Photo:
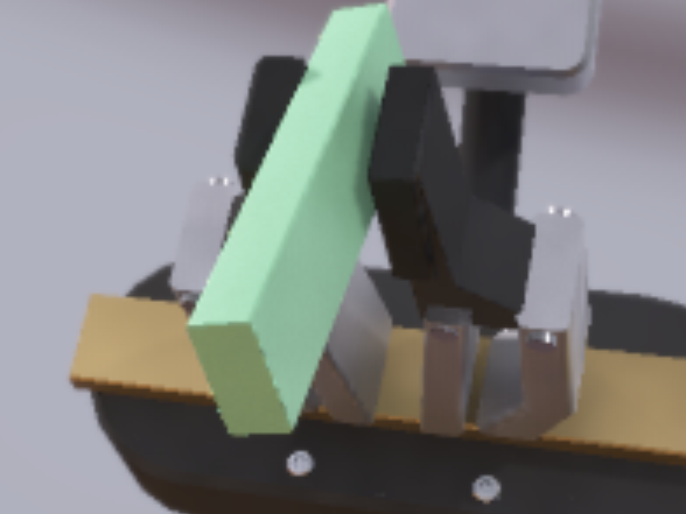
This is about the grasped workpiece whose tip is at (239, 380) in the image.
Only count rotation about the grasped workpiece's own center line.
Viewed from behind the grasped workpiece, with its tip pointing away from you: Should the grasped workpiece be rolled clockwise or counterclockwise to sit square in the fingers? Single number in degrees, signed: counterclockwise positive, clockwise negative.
13
